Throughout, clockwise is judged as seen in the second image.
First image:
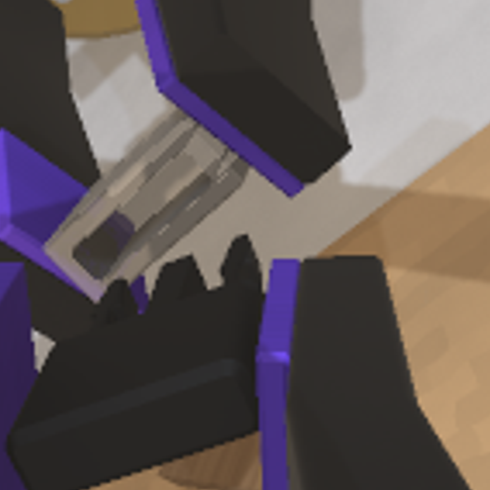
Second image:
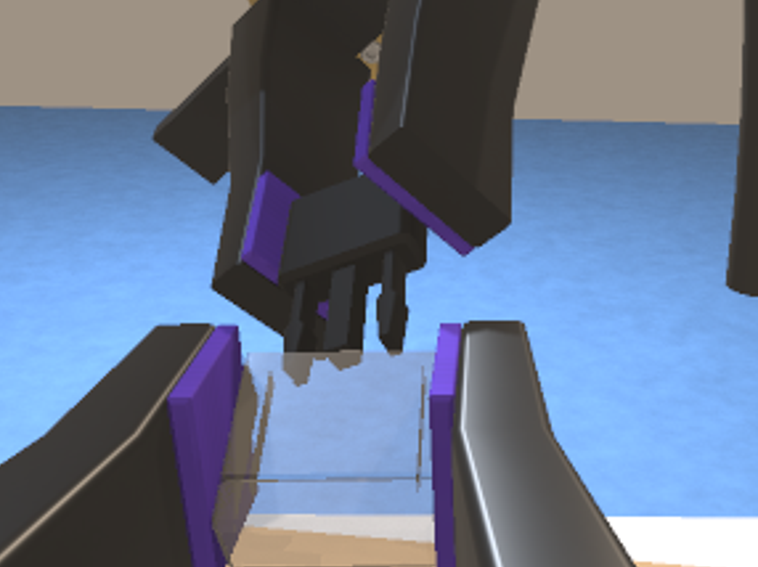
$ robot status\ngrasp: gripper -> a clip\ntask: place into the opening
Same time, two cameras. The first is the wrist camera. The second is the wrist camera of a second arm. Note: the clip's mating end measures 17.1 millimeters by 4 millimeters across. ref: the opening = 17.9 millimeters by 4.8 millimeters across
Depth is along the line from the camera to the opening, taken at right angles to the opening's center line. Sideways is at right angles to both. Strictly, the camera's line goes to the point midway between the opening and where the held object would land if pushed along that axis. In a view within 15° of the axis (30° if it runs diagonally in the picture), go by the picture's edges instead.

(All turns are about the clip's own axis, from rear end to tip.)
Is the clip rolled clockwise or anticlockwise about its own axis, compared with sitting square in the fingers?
clockwise
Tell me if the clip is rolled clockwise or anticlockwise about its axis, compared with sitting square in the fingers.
clockwise
